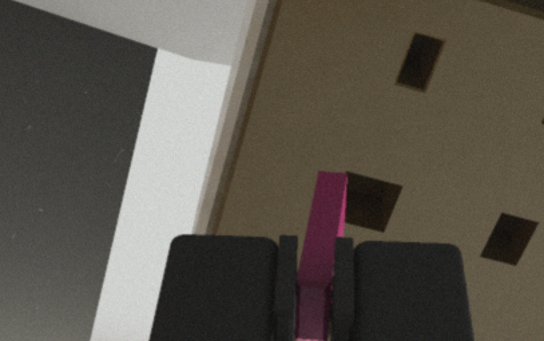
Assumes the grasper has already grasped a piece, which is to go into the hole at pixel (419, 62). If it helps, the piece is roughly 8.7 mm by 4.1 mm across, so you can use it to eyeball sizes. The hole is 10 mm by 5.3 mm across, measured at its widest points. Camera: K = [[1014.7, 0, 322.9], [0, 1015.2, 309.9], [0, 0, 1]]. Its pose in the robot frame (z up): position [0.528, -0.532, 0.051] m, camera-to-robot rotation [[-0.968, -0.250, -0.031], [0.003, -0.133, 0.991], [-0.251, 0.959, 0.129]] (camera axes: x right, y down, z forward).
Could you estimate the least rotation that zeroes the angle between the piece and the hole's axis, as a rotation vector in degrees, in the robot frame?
[-5, -2, -5]

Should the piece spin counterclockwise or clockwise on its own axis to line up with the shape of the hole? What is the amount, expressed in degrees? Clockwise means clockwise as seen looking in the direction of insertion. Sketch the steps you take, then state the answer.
Across its tip, its midline runs from (321, 196) to (341, 198)
Matched to the hole, that would run from (322, 194) to (341, 200)
So it's rolled about 15° counterclockwise
Final answer: 15° clockwise

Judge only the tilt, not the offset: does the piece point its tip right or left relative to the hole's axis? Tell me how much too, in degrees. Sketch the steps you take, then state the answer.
Tip at (331, 197)
30 mm back along its center line: (311, 313)
If it were straight, that would be at (329, 334)
The difference has a component of 15.5 px left
At about 8.24 px/mm, that's 15.5 / 8.24 = 1.9 mm
Its back end leans asin(1.9 / 30) = 4° that way, so its tip points right
Final answer: 4° right

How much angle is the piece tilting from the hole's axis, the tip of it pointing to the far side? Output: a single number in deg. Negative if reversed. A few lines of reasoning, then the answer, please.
Tip at (331, 197)
30 mm back along its center line: (311, 313)
If it were straight, that would be at (329, 334)
The difference has a component of 20.5 px to the near side
At about 6.29 px/mm, that's 20.5 / 6.29 = 3.3 mm
Its back end leans asin(3.3 / 30) = 6° that way, so its tip points to the far side
Final answer: 6
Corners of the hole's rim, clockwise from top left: (415, 33), (443, 41), (424, 90), (396, 83)
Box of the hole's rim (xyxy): [396, 33, 443, 90]
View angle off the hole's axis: 26°
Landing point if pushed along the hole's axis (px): (334, 57)
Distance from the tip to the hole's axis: 15.4 mm
